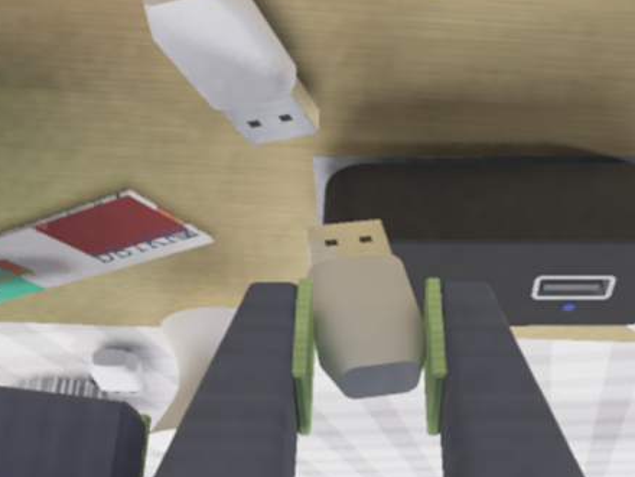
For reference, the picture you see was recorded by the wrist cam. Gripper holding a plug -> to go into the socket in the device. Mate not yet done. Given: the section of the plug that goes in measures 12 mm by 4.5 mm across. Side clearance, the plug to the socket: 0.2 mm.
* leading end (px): x=344, y=234
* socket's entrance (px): x=573, y=287
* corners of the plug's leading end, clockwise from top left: x=306, y=226, x=380, y=218, x=381, y=242, x=307, y=250
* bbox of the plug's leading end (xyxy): [306, 218, 381, 250]
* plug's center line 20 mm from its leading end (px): x=362, y=308
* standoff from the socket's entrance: 2.6 mm
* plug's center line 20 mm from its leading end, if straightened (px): x=341, y=338
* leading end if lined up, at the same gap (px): x=575, y=299
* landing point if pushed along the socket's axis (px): x=344, y=222

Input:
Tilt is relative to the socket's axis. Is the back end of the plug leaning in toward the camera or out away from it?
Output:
toward

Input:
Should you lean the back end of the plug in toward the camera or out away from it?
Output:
away

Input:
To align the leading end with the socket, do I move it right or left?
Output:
right

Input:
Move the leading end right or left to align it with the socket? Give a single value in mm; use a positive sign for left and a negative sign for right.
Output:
-37.0

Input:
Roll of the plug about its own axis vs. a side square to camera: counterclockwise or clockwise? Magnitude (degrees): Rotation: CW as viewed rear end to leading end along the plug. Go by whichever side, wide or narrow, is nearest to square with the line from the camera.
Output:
10° clockwise

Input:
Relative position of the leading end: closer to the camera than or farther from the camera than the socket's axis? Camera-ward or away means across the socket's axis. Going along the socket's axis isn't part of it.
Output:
closer
